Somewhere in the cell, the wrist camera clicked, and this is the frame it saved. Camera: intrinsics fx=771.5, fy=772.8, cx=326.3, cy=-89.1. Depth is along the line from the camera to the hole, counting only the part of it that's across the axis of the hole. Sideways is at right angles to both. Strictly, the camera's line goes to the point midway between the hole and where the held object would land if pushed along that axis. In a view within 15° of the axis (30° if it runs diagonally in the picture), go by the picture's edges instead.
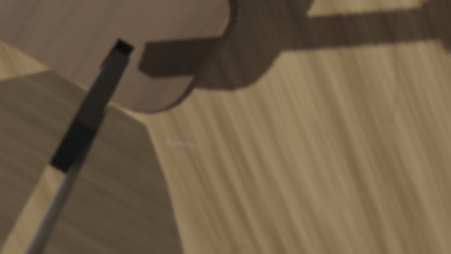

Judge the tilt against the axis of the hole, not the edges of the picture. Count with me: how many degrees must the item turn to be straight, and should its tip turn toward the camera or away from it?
13 degrees, toward the camera.
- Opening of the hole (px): [118, 58]
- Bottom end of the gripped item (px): [112, 69]
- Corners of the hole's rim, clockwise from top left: [119, 38], [135, 48], [117, 77], [100, 68]
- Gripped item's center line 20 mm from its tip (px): [96, 98]
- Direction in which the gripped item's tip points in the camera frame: [-0.14, -0.04, 0.99]
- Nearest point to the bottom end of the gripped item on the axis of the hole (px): [112, 69]
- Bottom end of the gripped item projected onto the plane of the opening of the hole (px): [118, 58]
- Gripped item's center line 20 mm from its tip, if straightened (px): [85, 121]
